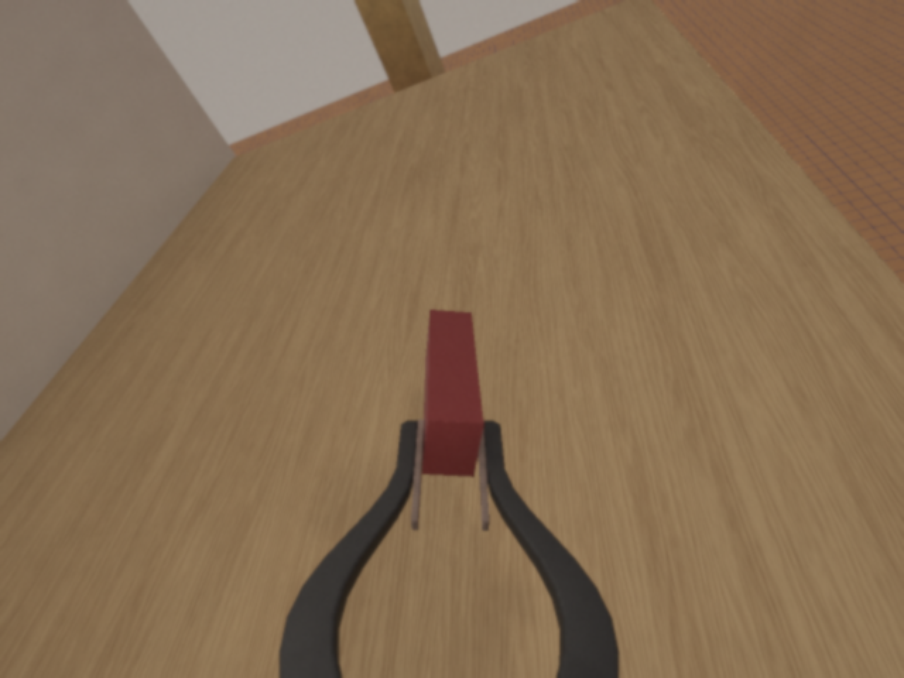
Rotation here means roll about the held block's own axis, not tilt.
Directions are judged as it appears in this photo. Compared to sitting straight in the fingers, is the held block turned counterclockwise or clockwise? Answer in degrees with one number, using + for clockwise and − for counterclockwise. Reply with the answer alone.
5
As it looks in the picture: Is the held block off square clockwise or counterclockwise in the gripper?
clockwise
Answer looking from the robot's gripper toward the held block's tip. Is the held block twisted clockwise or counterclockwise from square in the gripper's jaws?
clockwise
